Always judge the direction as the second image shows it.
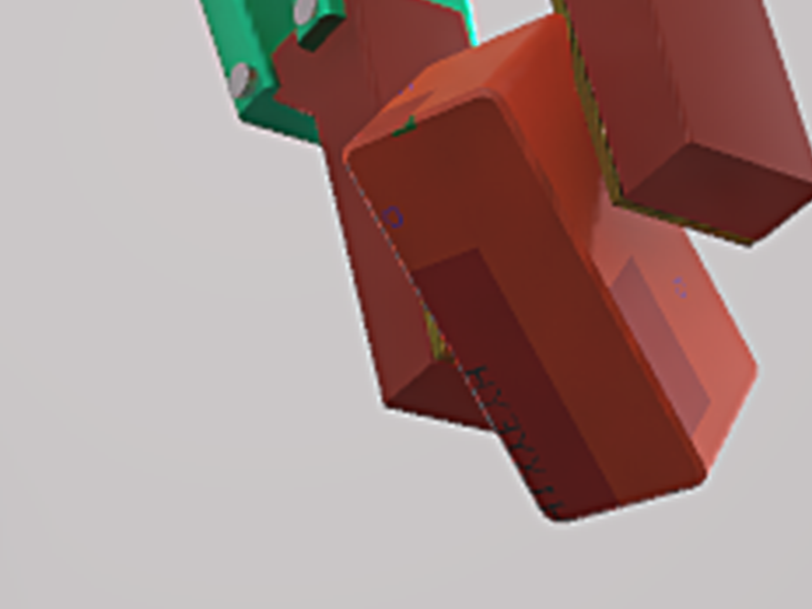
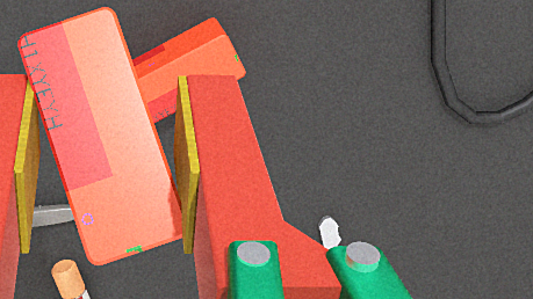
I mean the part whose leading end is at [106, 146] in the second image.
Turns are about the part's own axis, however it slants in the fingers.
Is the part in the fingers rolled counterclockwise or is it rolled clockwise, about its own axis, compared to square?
Counterclockwise
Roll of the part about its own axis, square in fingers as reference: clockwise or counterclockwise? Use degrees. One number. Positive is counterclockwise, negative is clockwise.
18.7
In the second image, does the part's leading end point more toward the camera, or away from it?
Away
